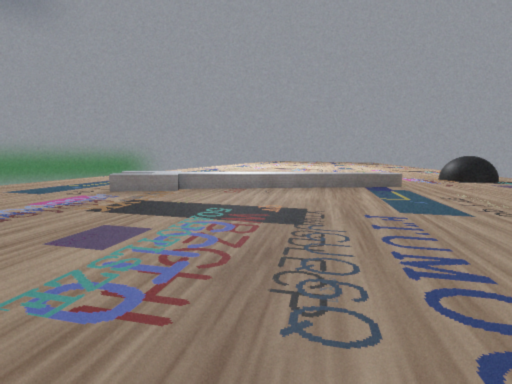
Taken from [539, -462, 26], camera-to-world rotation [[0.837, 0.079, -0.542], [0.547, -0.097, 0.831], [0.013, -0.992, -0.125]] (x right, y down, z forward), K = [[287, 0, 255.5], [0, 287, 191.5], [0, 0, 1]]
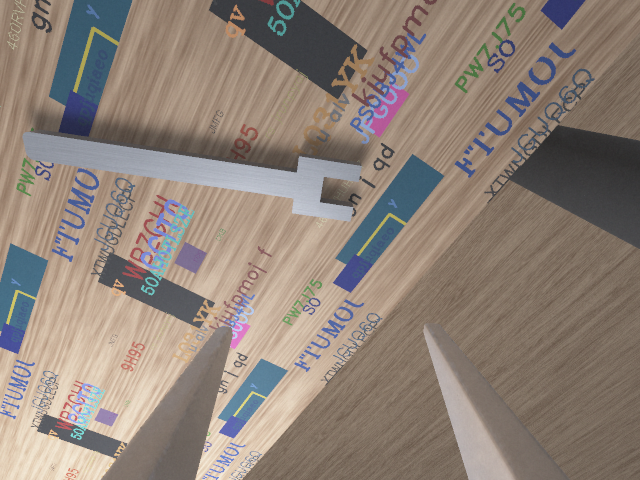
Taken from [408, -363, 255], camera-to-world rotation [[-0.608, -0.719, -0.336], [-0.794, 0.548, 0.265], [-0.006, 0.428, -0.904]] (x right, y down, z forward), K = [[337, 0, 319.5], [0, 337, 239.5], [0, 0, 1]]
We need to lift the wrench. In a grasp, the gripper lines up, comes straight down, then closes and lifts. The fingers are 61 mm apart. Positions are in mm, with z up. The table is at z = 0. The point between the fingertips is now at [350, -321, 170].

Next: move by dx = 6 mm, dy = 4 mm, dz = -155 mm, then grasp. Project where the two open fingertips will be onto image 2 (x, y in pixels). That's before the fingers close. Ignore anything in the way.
[273, 186] and [356, 184]

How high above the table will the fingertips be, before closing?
15 mm

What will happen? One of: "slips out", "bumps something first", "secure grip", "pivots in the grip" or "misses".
misses

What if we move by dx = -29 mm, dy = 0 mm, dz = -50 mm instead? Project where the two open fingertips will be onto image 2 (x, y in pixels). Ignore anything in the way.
[298, 299] and [425, 297]

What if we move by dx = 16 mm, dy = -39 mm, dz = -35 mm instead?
[302, 188] and [469, 184]

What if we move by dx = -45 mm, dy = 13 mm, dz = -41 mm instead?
[297, 345] and [424, 343]

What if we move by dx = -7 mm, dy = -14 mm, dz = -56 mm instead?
[294, 245] and [425, 242]
